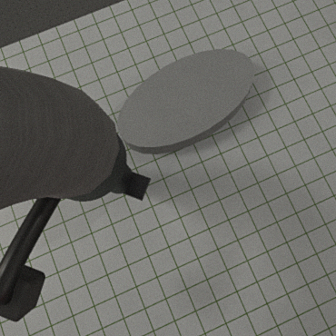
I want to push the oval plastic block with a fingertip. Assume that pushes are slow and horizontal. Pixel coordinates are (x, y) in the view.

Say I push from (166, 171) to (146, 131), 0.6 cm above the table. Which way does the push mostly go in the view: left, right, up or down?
up

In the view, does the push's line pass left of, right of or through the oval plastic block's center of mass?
Left of it

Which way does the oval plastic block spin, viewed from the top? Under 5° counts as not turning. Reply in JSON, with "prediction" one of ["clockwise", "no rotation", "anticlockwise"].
{"prediction": "clockwise"}
